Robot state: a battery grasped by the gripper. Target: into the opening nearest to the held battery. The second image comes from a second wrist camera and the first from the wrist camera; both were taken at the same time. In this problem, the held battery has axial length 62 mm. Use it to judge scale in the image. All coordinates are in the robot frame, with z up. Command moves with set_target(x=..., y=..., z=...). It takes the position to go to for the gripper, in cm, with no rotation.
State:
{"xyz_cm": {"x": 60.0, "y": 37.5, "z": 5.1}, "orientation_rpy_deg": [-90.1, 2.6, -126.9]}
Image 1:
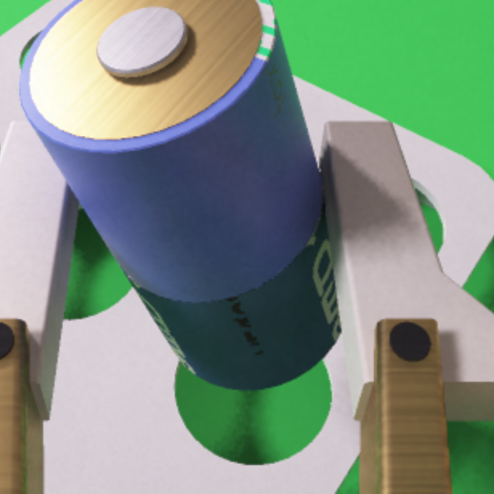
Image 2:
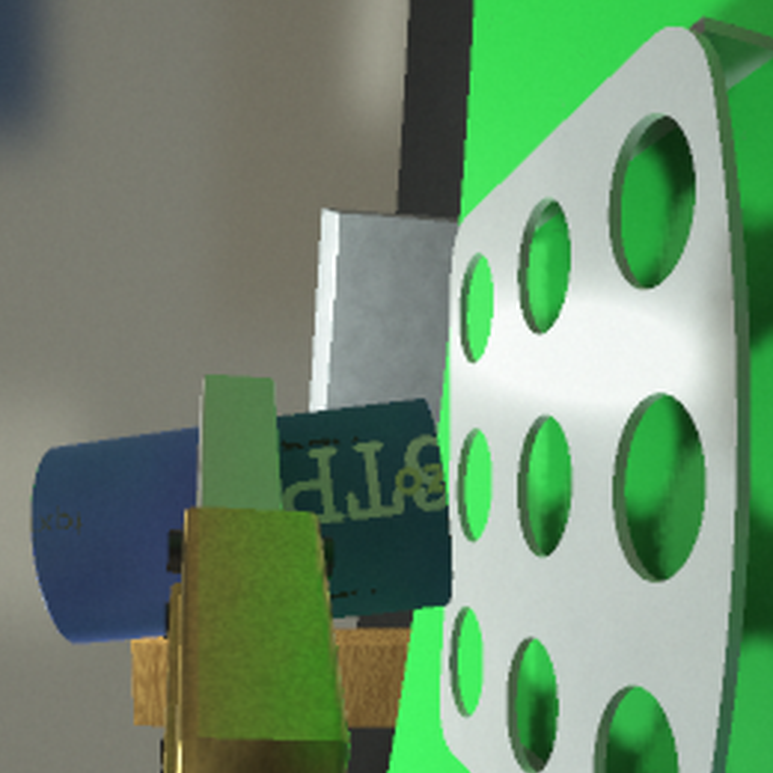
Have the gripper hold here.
set_target(x=60.0, y=37.5, z=5.1)
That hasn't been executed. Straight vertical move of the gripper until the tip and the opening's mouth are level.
set_target(x=60.0, y=37.5, z=0.9)
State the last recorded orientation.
[-90.1, 2.6, -126.9]
